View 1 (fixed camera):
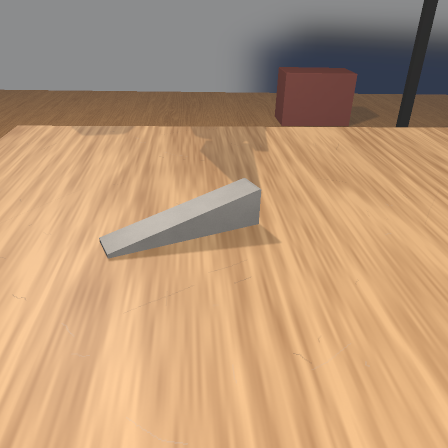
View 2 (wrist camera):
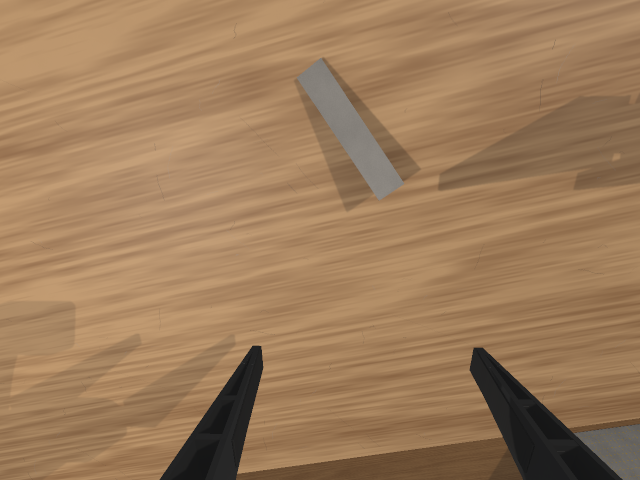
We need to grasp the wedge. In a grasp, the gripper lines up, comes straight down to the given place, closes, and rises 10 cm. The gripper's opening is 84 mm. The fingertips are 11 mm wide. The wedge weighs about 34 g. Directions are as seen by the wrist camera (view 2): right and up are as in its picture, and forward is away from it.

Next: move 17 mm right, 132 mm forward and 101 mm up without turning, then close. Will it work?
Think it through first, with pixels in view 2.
Open fingertips: [311, 173] and [417, 173]
Their height above the table: 12 mm
Way in: clear.
The fingers overlap it by 15 mm from their tips.
Width at the pads: 32 mm
Once gripped, the pads press on it about 5° from head-on.
Weight: about 34 g
Center of mass: [360, 146], 26 mm horizontally from the middle of where it's gripped
The pads can hold that.
Answer: Yes

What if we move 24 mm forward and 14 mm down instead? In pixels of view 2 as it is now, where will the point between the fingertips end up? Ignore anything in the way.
[358, 368]

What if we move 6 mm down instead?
[365, 372]
